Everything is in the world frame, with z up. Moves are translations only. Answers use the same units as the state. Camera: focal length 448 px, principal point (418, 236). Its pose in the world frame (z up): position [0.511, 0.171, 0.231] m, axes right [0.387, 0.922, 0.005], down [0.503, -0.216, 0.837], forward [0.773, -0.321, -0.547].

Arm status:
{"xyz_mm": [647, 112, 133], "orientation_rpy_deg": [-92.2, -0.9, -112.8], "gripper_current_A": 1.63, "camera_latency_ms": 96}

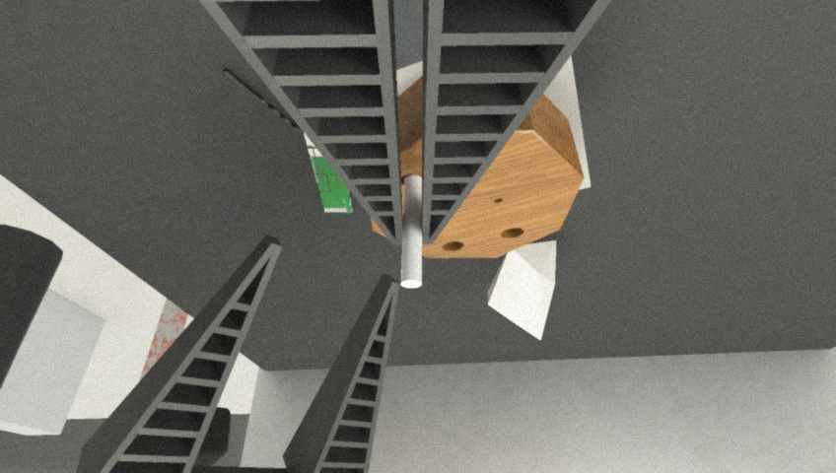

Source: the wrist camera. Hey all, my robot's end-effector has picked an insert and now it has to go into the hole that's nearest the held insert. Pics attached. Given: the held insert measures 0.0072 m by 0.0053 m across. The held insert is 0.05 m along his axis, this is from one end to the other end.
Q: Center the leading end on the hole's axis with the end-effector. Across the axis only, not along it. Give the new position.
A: [647, 110, 133]
